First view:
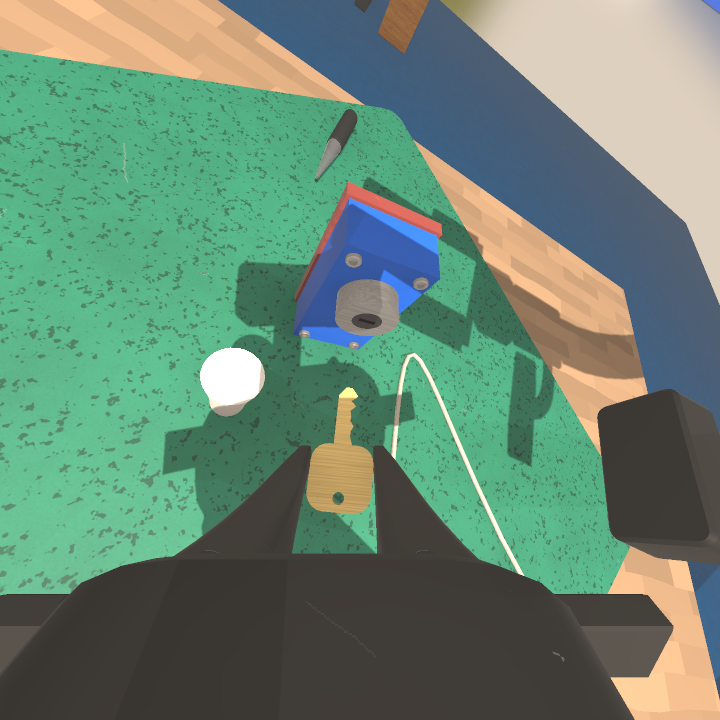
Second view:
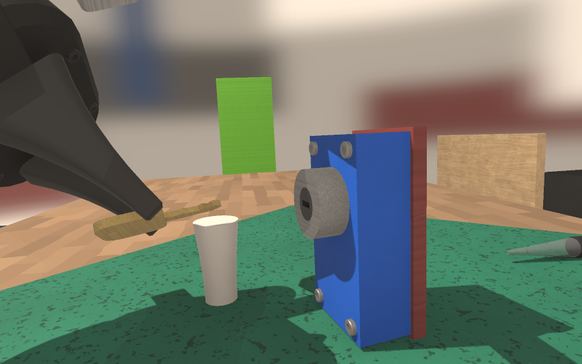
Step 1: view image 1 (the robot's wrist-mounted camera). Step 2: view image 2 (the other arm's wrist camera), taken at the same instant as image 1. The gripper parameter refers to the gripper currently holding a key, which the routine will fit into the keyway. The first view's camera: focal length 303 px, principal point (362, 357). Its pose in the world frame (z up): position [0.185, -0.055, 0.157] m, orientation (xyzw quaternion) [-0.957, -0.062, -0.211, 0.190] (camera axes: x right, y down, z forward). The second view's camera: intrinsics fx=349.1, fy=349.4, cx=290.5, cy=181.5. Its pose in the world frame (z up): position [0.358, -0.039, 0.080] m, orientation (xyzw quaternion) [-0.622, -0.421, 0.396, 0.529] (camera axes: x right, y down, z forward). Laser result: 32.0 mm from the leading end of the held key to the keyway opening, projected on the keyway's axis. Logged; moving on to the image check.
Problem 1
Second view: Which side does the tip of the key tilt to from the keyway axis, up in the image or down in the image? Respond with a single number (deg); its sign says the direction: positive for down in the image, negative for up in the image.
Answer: -8

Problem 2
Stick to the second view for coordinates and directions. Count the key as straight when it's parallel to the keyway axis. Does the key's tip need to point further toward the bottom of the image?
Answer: Yes
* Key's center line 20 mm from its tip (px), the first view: (344, 443)
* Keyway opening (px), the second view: (305, 204)
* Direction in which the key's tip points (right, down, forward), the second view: [0.92, -0.22, 0.31]
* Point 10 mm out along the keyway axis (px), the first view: (366, 342)

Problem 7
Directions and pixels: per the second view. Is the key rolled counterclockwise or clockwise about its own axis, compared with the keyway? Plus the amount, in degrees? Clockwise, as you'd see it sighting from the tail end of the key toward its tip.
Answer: 25 degrees counterclockwise
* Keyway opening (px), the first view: (366, 321)

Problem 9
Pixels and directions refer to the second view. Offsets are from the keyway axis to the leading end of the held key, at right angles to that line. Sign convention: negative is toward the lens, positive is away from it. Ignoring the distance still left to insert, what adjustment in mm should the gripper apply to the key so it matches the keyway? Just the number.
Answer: -6.6

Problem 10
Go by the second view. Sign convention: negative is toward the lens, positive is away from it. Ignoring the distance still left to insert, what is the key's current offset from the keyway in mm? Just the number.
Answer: 6.6
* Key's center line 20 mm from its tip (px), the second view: (166, 216)
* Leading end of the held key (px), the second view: (220, 203)
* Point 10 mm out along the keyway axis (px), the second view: (281, 206)
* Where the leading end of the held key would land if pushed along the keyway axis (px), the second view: (299, 195)
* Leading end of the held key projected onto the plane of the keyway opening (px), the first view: (353, 314)
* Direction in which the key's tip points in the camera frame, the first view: [0.09, -0.96, 0.27]
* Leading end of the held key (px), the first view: (349, 388)

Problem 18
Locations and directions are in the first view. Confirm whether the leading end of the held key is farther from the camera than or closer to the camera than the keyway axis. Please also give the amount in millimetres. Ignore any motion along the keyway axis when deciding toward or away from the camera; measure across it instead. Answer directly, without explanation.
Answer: 5.2 mm closer

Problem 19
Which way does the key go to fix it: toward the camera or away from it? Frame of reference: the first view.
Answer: Away from the camera, 5.2 mm.
